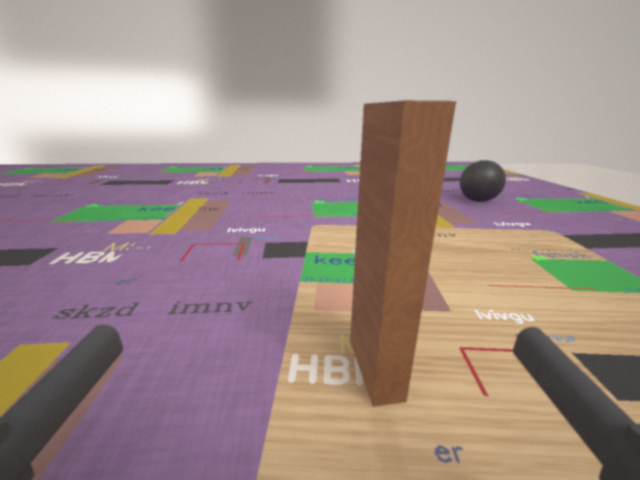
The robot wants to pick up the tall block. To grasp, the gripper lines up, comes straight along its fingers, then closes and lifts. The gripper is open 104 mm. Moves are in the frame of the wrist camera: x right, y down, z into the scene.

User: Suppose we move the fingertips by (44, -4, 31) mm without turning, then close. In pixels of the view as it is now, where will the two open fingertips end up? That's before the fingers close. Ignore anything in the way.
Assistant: (296, 301) and (579, 303)

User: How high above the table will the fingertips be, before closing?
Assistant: 51 mm

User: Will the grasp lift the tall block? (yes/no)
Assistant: no

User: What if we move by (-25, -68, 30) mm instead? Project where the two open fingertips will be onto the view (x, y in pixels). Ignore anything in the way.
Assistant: (106, 124) and (392, 126)

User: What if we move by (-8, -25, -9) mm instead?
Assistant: (66, 247) and (504, 249)
